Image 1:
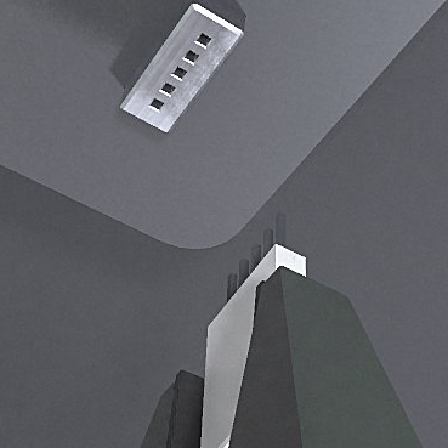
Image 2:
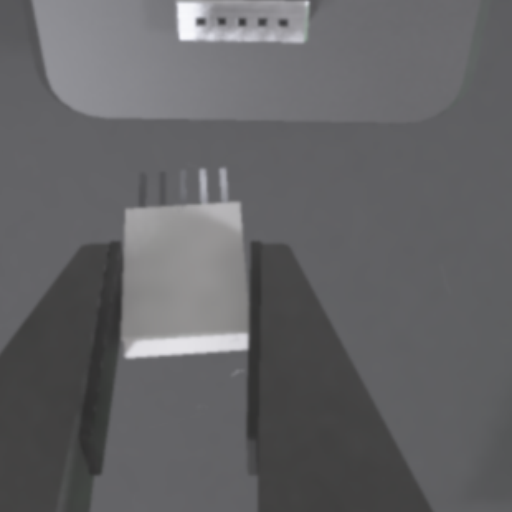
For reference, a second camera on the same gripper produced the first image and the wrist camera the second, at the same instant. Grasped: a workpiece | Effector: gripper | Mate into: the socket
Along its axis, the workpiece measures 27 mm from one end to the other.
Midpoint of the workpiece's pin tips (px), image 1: (256, 246)
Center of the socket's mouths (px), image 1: (179, 73)
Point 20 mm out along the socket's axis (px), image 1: (156, 199)
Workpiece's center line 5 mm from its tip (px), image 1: (255, 277)
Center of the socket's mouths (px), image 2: (241, 22)
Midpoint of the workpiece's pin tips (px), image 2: (182, 172)
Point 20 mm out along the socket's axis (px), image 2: (237, 129)
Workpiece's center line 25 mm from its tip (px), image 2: (186, 332)
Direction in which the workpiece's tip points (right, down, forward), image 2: [-0.08, -0.73, 0.68]
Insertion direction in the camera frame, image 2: [0.00, -0.73, 0.69]
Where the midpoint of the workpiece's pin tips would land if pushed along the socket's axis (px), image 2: (188, 114)
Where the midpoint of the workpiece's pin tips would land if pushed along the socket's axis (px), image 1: (261, 178)

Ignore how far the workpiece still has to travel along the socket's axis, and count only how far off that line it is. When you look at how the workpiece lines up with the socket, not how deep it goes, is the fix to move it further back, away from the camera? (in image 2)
No

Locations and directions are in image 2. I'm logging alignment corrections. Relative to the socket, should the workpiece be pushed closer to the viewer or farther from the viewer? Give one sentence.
It should be pushed closer to the viewer.

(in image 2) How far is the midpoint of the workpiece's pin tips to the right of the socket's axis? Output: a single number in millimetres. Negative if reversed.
-6.0

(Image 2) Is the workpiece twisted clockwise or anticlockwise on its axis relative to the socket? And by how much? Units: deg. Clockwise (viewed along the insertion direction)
Anticlockwise, 1 degree
